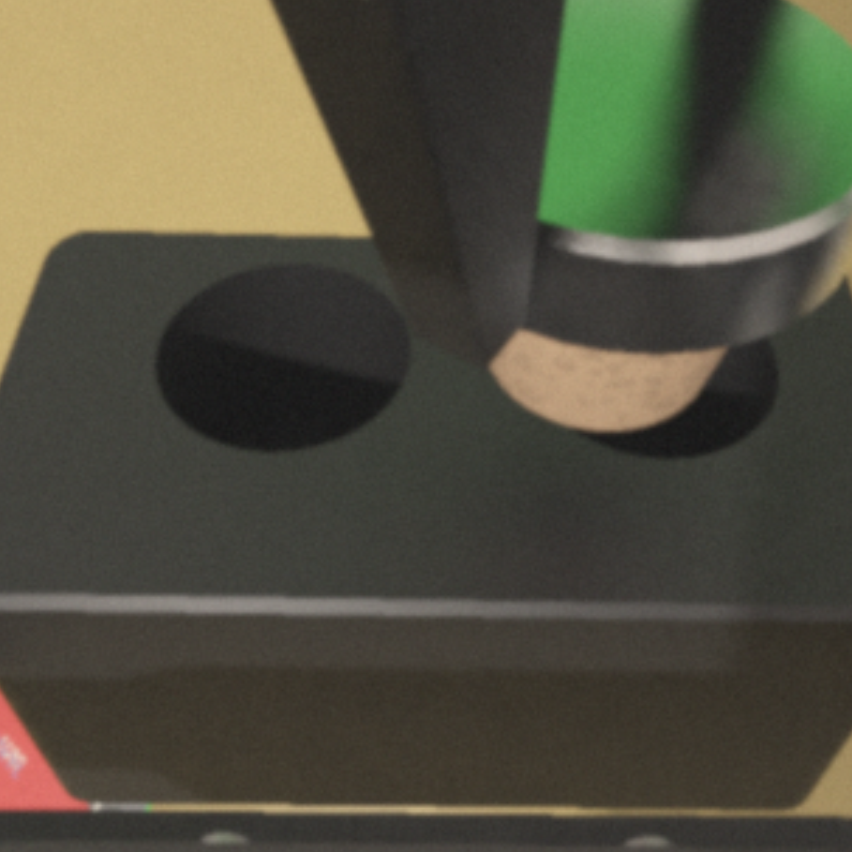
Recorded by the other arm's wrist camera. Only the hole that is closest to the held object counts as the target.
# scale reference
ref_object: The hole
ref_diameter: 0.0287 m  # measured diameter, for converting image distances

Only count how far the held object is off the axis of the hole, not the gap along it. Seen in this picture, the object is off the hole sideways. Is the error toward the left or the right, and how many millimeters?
Toward the left, 6.1 mm
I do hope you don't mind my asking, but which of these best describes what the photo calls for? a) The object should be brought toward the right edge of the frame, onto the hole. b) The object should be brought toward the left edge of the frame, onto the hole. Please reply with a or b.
a
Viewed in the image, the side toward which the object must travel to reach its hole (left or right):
Right
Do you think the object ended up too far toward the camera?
Yes
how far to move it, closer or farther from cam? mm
farther, 12.5 mm
